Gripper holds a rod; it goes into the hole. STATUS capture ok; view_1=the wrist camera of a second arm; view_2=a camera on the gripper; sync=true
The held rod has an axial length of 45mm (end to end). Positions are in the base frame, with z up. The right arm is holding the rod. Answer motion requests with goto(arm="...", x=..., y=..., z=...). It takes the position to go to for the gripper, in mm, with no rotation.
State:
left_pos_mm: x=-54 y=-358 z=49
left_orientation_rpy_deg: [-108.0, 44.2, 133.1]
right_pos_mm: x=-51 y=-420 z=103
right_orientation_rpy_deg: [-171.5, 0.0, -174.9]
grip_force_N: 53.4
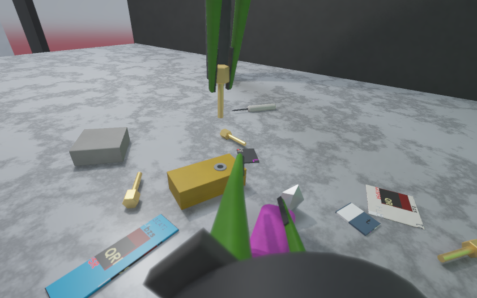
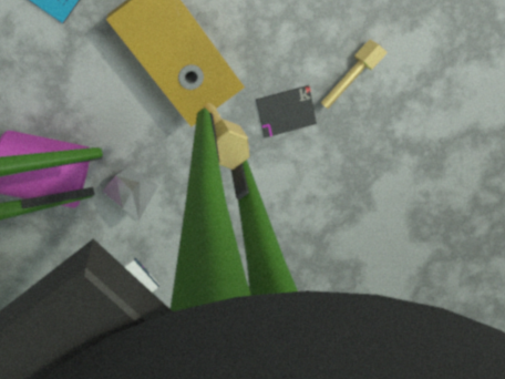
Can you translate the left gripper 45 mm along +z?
goto(arm="left", x=-54, y=-358, z=94)

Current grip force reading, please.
53.4 N
